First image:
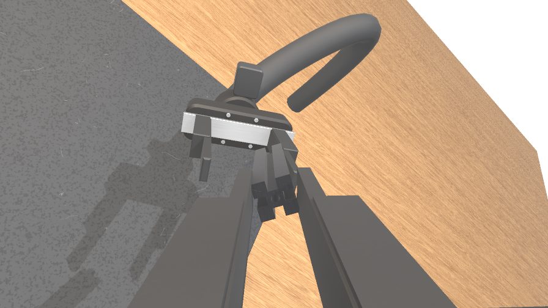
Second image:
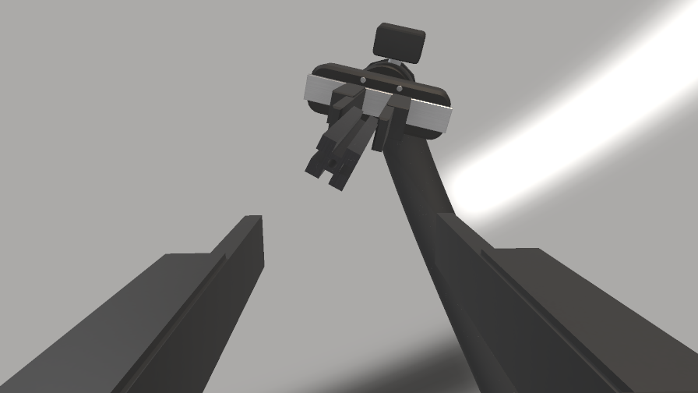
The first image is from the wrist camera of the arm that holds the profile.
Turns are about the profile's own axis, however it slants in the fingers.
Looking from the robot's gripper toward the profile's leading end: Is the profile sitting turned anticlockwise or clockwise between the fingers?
anticlockwise
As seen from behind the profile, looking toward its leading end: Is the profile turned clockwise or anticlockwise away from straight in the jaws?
anticlockwise
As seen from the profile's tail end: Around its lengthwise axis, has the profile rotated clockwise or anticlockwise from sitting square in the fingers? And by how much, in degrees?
anticlockwise, 15.3°
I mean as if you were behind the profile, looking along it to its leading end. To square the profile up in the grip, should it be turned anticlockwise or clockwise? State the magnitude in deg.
clockwise, 15.3°
